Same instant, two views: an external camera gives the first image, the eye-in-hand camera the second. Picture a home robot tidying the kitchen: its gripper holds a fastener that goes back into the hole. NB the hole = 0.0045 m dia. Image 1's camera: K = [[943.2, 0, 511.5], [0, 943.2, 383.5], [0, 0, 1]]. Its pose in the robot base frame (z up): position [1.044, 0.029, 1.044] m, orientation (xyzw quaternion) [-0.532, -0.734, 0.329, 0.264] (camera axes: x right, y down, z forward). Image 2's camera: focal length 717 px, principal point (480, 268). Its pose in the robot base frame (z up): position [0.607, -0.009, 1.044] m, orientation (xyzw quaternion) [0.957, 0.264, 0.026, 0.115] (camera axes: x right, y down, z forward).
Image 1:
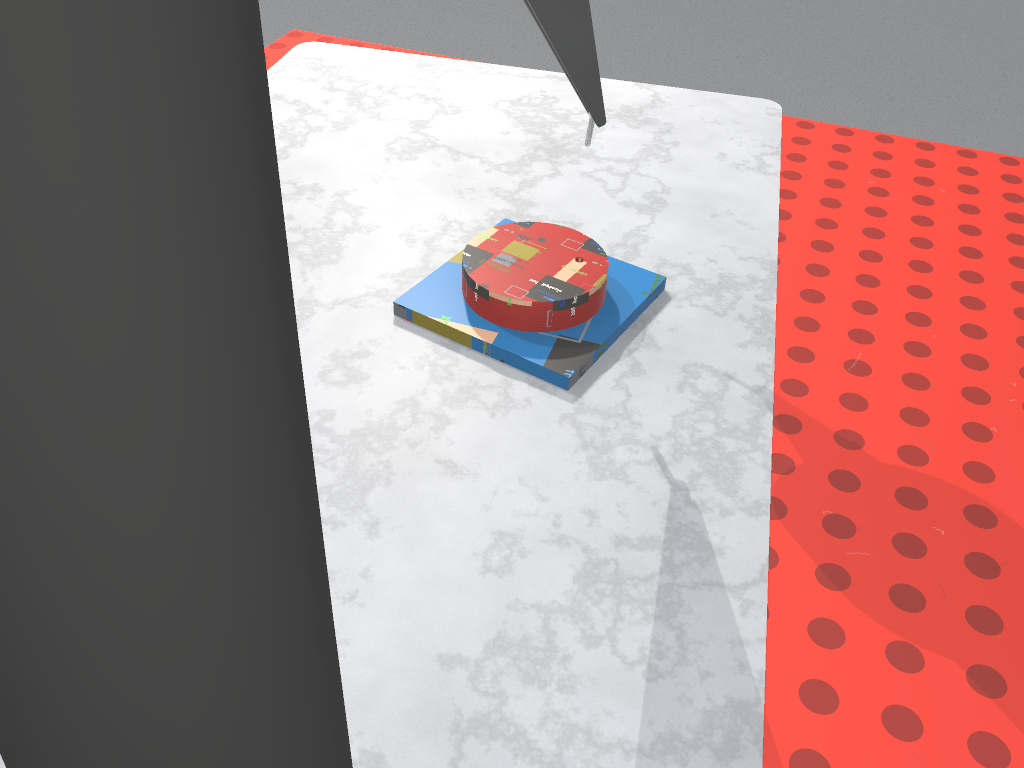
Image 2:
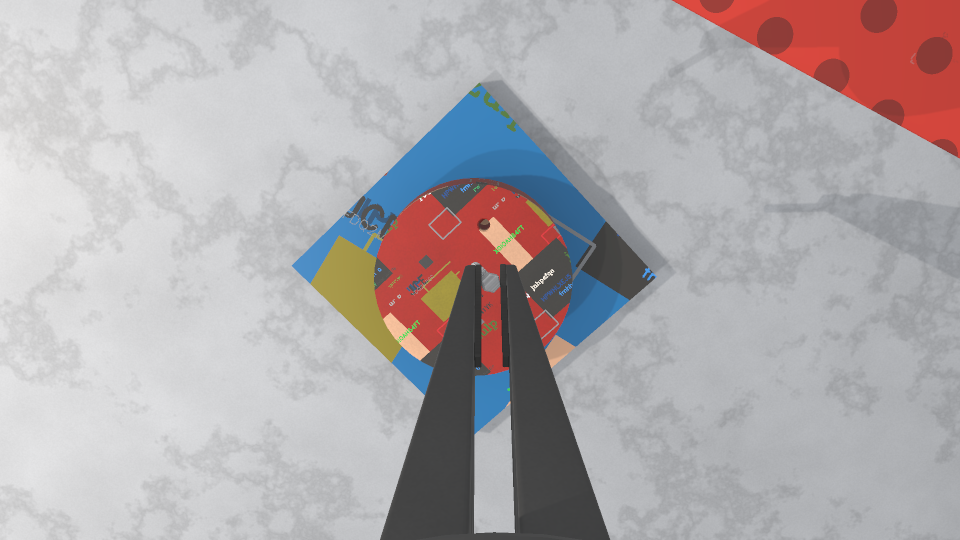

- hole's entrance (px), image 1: (579, 259)
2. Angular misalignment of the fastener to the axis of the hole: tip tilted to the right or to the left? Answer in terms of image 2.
left
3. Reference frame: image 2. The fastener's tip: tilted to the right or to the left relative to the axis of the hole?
left
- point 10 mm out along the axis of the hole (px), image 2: (484, 229)
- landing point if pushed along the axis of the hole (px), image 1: (576, 257)
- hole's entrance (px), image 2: (484, 224)
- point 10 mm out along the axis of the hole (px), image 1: (581, 243)
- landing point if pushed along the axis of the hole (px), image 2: (478, 227)
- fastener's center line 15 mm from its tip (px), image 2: (487, 279)
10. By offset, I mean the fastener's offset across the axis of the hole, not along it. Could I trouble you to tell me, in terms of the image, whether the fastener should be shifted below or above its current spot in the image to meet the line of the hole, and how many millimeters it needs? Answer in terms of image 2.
Above, 1 mm
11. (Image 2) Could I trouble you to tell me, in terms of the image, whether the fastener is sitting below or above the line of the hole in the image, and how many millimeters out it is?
Below, 1 mm
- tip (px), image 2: (475, 266)
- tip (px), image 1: (587, 144)
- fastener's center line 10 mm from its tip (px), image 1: (590, 127)
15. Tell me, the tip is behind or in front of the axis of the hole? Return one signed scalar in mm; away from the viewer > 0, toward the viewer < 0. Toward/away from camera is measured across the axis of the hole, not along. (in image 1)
2
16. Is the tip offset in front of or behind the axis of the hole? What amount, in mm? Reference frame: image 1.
behind, 2 mm
